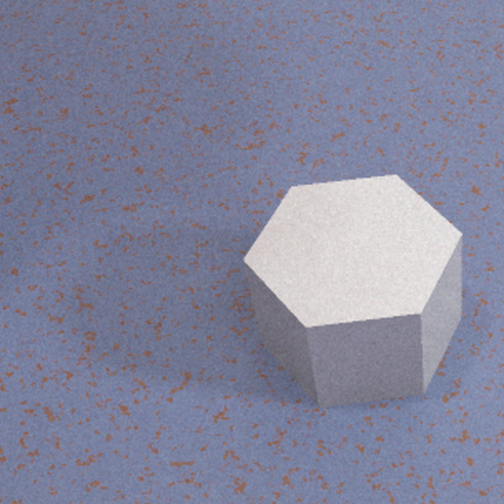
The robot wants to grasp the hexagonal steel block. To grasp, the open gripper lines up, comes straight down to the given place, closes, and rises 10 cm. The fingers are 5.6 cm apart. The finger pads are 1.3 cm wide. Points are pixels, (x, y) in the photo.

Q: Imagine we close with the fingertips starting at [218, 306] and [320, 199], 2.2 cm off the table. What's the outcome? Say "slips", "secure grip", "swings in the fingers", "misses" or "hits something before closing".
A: slips
